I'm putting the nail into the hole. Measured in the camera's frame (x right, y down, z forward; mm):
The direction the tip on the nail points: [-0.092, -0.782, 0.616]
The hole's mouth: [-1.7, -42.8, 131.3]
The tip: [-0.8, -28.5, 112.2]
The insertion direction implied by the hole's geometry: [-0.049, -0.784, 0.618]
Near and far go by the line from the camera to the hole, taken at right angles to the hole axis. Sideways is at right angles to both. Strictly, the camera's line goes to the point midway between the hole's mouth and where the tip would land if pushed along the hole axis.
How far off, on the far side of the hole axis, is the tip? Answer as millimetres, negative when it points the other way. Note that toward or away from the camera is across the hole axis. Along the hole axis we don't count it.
-6.2
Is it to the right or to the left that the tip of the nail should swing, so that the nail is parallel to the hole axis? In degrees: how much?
right, 2°
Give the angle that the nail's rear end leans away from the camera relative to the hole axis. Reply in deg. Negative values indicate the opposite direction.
0
